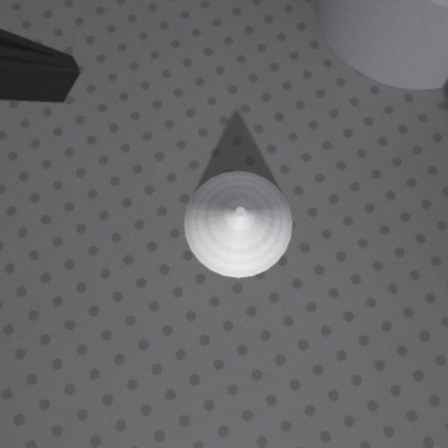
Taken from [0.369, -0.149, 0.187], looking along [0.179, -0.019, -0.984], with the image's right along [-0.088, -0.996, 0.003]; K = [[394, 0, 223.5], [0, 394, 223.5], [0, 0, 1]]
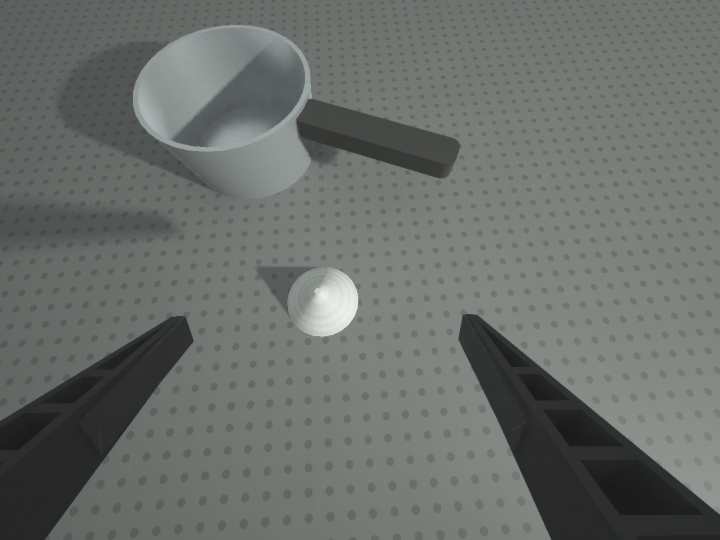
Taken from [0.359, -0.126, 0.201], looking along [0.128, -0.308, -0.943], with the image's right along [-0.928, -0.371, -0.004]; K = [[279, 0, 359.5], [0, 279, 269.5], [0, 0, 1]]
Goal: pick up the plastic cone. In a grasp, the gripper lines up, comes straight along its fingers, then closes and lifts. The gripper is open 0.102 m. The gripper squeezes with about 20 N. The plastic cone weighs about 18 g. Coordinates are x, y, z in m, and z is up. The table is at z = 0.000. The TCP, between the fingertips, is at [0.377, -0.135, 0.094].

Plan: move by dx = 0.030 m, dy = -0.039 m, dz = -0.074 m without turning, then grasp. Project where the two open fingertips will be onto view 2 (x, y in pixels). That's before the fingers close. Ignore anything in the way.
[247, 273] and [395, 272]

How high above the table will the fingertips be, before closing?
0.020 m

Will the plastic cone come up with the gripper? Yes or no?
No
